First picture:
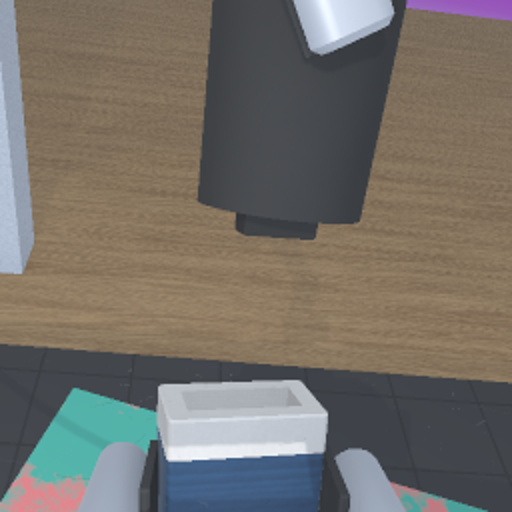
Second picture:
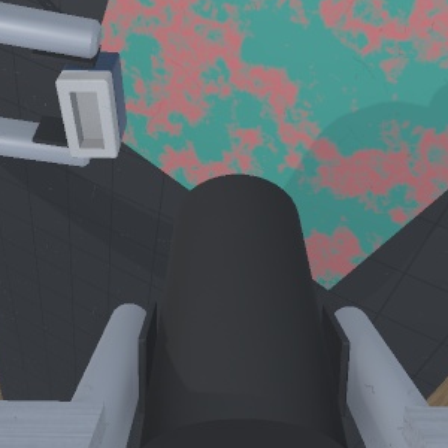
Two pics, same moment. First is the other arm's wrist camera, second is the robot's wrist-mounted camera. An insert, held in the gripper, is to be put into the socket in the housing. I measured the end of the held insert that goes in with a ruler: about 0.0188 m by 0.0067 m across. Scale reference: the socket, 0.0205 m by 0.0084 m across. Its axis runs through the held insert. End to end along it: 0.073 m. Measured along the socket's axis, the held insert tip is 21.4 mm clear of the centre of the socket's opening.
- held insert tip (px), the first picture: [274, 235]
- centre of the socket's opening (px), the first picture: [240, 398]
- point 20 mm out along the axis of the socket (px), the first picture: [247, 289]
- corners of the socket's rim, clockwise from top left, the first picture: [180, 391], [288, 387], [302, 405], [187, 410]
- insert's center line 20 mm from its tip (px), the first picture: [286, 151]
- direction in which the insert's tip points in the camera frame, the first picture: [-0.12, 0.96, 0.27]
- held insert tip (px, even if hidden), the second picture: [236, 211]
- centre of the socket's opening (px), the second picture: [87, 121]
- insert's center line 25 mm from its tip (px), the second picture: [238, 275]
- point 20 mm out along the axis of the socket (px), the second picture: [72, 155]
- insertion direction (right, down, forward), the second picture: [0.01, -0.61, 0.79]
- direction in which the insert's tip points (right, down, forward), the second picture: [0.02, -0.67, 0.75]
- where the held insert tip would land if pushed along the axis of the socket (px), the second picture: [234, 171]
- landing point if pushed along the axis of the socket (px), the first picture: [268, 319]
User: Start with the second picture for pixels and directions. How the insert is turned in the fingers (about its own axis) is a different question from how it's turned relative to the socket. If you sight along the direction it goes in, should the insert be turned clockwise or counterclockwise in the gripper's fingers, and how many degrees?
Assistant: Clockwise, 6 degrees
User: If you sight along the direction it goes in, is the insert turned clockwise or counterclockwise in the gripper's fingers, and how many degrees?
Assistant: Counterclockwise, 6 degrees
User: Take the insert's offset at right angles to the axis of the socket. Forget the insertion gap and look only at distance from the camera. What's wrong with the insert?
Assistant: Too far from the camera.
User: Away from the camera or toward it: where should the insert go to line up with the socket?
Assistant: Toward it
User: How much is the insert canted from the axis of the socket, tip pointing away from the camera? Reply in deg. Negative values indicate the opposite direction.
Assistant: -4
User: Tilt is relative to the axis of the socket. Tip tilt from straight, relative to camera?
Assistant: 4° toward the camera.
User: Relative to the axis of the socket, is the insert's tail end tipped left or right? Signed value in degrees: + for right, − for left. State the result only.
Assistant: 0
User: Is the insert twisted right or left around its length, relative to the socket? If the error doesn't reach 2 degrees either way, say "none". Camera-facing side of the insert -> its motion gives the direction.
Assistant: left
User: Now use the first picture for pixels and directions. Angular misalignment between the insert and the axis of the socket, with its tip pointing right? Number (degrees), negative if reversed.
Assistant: -4
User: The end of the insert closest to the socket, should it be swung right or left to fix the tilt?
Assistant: It should be swung right.
